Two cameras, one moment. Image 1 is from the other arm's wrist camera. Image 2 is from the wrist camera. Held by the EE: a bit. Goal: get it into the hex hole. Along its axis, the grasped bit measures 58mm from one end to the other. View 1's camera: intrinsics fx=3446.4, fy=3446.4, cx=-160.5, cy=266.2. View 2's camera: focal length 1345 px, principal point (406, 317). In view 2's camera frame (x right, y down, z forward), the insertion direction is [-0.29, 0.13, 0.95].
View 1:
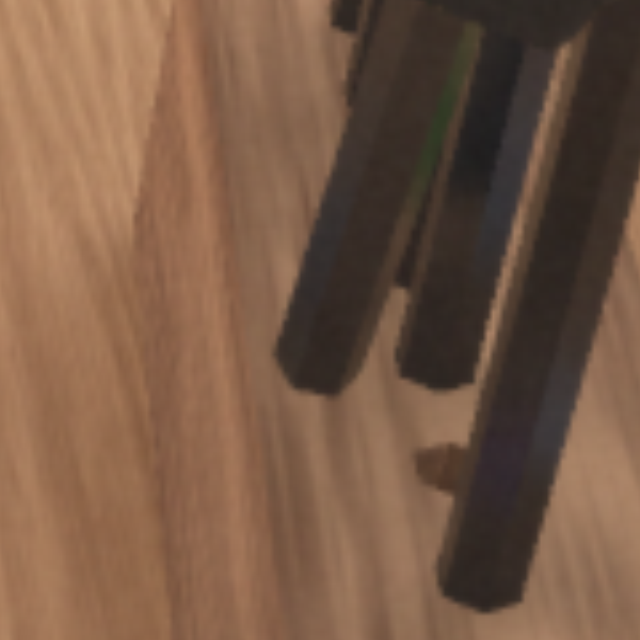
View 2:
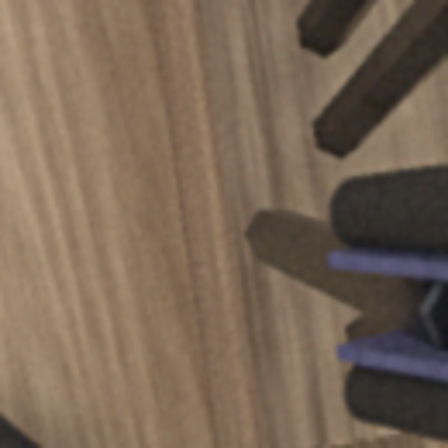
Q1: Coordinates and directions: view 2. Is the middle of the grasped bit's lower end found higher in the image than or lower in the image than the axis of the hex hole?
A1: Lower
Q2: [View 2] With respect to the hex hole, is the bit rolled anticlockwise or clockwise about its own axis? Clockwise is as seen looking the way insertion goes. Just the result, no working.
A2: Anticlockwise
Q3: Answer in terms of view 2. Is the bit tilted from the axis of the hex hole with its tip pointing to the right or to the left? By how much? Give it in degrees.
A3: Left, 3°
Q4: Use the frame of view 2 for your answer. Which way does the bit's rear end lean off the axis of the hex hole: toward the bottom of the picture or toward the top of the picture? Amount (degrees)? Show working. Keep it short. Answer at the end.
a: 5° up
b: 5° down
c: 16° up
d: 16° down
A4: Tip at (271, 234)
50 mm back along its center line: (425, 296)
If it were straight, that would be at (401, 106)
The difference has a component of 181.7 px toward the bottom of the picture
At about 13.1 px/mm, that's 181.7 / 13.1 = 13.9 mm
Its rear end leans asin(13.9 / 50) = 16° that way, so its tip points toward the top of the picture
Answer: d
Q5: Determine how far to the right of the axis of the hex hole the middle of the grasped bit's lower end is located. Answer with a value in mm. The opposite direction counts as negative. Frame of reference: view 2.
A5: -11.6
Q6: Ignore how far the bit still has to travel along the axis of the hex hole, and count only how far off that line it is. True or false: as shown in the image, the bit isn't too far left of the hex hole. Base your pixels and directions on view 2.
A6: False
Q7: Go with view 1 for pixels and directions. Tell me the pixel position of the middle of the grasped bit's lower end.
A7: (316, 365)
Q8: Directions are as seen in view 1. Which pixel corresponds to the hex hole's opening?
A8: (455, 470)
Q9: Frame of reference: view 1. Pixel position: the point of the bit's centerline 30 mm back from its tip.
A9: (407, 91)
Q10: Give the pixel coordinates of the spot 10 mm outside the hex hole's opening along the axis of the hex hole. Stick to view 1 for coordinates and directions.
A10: (483, 361)
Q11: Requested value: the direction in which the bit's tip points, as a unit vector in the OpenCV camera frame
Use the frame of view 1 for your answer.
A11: [-0.09, 0.61, 0.79]
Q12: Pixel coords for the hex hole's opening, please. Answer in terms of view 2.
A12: (353, 234)
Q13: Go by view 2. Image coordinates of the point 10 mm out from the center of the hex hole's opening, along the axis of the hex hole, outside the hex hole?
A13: (376, 217)
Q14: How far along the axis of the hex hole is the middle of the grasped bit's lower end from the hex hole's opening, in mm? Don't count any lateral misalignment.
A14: 8.6 mm
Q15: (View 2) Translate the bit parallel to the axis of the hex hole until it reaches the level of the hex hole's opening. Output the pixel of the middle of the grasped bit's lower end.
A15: (256, 248)
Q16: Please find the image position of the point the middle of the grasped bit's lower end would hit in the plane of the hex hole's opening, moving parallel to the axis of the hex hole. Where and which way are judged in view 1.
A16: (295, 459)
